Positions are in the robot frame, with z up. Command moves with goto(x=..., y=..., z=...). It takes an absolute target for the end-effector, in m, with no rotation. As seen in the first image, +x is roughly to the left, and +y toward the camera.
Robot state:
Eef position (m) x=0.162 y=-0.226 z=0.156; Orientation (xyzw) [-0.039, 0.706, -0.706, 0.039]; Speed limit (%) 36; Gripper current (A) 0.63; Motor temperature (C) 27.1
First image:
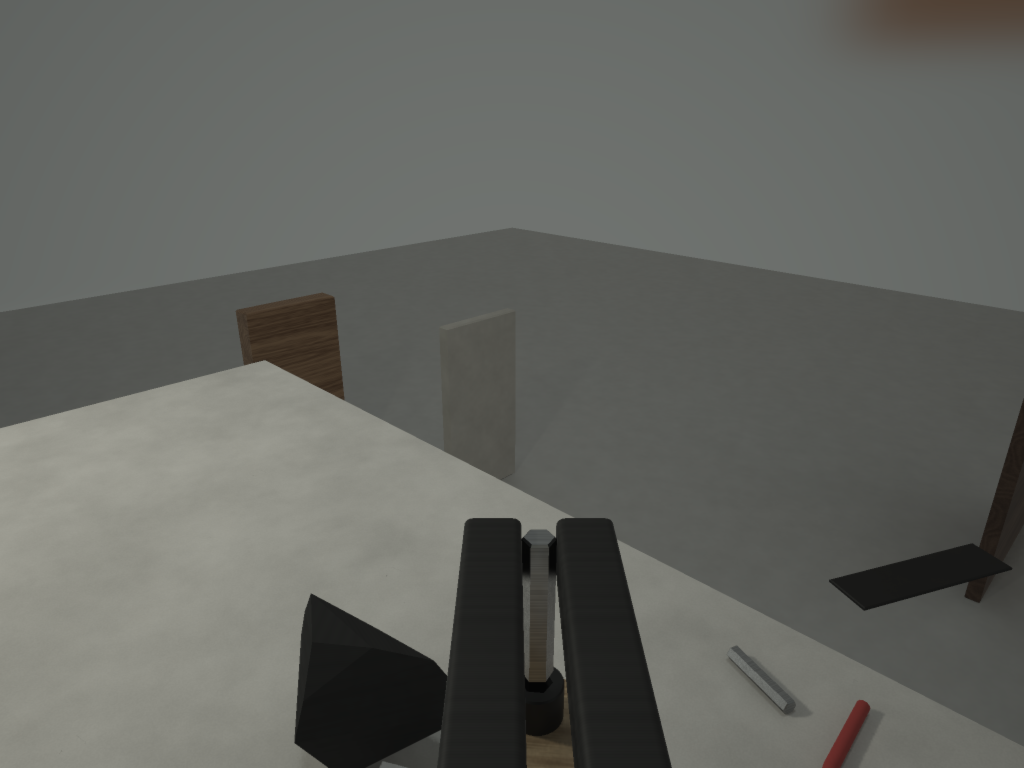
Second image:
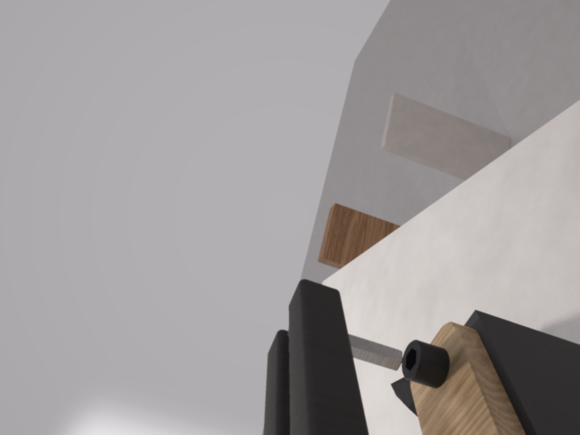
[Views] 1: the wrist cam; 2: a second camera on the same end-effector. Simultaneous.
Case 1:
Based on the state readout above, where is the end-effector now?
x=0.162 y=-0.226 z=0.156

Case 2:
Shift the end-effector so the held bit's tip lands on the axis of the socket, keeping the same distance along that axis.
goto(x=0.162, y=-0.229, z=0.156)

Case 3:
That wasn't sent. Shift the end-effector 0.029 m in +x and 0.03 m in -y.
goto(x=0.191, y=-0.256, z=0.156)
